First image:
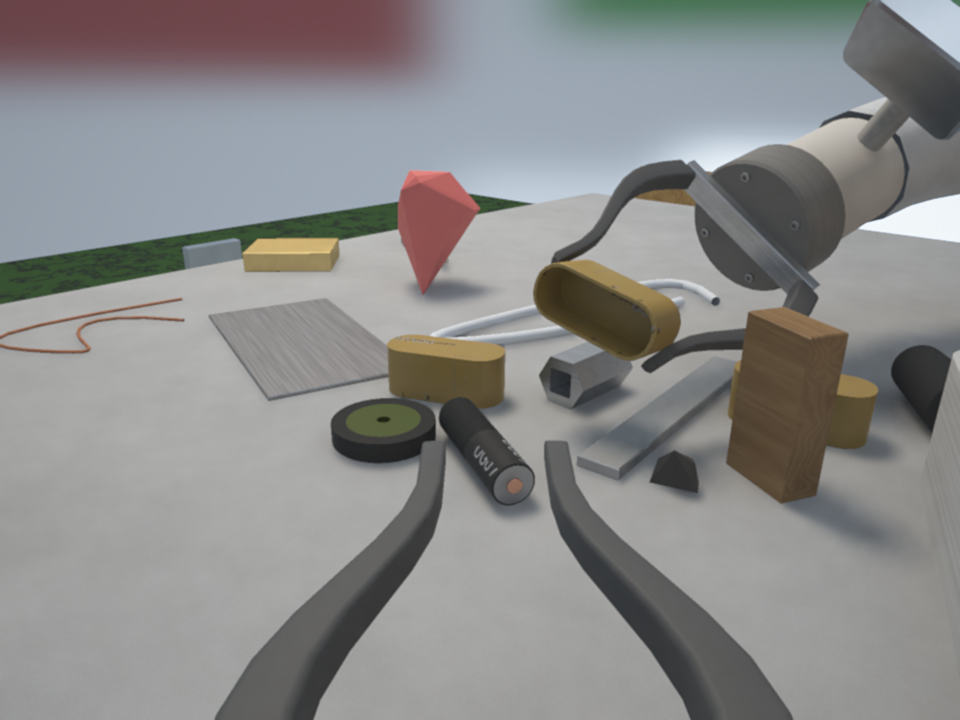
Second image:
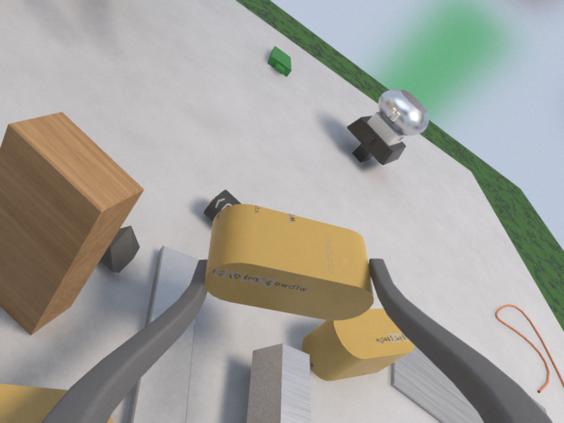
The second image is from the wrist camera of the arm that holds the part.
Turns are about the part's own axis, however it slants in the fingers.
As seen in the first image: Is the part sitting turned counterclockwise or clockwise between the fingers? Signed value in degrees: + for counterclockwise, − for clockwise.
22

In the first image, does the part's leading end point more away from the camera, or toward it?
toward
